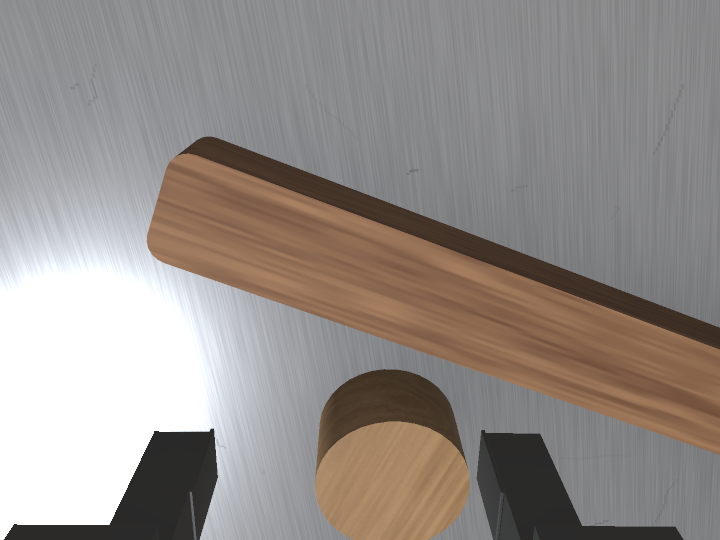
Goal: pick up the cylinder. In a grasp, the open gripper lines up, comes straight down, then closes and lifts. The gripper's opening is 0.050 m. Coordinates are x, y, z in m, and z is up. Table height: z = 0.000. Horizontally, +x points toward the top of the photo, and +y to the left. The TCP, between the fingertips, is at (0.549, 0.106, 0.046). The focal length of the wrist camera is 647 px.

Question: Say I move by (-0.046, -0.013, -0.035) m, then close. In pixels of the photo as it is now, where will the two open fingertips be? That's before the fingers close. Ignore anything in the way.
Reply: (304, 515) and (492, 515)

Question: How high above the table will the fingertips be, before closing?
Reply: 0.011 m

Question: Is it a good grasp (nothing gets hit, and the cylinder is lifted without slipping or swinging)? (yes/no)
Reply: no

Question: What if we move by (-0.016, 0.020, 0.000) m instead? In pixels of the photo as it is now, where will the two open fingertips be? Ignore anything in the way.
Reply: (122, 521) and (374, 522)

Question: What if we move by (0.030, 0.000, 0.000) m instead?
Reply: (202, 309) and (490, 311)
